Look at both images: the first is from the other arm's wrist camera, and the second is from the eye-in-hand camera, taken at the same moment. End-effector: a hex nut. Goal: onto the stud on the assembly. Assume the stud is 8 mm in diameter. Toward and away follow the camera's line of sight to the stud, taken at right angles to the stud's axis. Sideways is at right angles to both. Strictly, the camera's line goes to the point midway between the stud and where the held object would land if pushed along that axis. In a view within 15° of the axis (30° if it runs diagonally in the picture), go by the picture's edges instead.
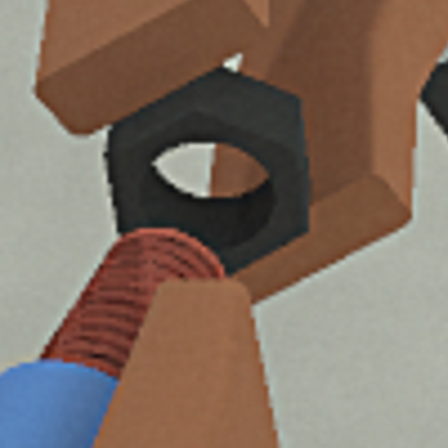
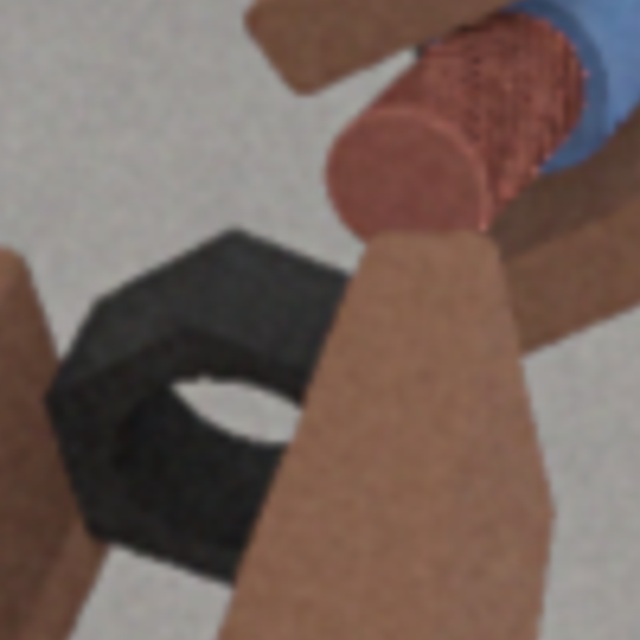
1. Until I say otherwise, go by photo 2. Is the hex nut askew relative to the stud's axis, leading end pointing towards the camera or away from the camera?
Towards

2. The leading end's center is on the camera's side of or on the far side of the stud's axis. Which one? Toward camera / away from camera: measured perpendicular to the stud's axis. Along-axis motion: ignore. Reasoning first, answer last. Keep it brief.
Photo 2: leading end at (271, 362), stud at (404, 189)
Photo 1: leading end at (208, 197), stud at (168, 275)
Let g be the gap along the axis, d the offset away from photo 2's camera, and s the offset to the right in photo 2
s ≈ 1.1 mm
In photo 2 it looks 9.0 mm out along the axis: 0.52 g + 0.85 d - 0.01 s = 9.0
In photo 1 it looks 6.0 mm out along the axis: 0.67 g - 0.72 d - 0.19 s = 6.0
Solving: g = 12.5 mm, d = 3.0 mm
Answer: Far side

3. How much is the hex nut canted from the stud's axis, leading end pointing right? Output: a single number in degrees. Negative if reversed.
-14
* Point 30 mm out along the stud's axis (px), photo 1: (303, 44)
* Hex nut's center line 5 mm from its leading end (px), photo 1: (212, 159)
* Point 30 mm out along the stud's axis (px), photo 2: (93, 503)
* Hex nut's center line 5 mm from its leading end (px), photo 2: (240, 438)
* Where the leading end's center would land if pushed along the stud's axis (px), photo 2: (384, 244)
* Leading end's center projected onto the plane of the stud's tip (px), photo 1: (144, 305)
